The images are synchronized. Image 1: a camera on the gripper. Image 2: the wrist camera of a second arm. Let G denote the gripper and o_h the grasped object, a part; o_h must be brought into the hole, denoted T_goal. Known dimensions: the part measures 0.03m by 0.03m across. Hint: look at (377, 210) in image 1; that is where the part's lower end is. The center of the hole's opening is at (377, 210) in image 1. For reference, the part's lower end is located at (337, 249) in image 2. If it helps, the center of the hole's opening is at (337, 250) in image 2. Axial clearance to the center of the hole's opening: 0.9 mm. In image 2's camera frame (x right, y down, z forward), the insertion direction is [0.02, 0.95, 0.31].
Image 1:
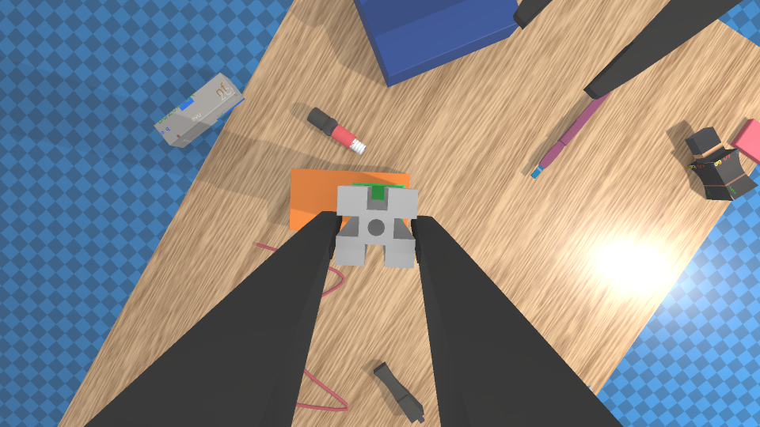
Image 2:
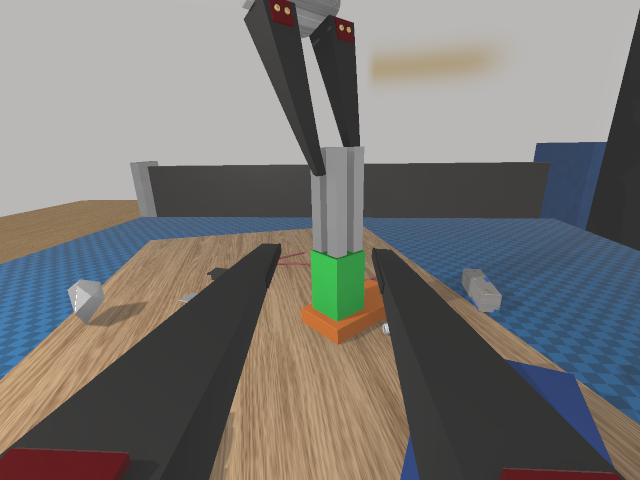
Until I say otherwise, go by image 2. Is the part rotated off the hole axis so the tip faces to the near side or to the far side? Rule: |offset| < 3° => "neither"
neither
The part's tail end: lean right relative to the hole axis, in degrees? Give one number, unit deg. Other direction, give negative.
0
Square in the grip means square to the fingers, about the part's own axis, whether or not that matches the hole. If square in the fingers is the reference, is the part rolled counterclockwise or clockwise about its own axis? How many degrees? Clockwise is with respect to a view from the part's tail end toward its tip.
0°
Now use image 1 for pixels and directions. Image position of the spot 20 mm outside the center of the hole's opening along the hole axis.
(376, 212)
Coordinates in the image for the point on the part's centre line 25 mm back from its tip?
(376, 213)
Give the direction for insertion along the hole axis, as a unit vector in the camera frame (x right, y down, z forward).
[0.00, -0.09, 1.00]
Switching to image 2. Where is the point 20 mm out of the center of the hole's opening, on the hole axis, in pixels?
(337, 228)
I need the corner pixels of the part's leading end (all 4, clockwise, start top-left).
(313, 249), (338, 242), (362, 249), (336, 258)
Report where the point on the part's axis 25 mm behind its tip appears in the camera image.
(337, 221)
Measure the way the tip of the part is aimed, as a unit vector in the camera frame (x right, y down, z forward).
[0.02, 0.95, 0.31]
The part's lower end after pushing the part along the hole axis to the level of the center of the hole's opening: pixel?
(337, 250)
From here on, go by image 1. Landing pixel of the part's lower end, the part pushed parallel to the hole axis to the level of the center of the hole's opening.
(377, 210)
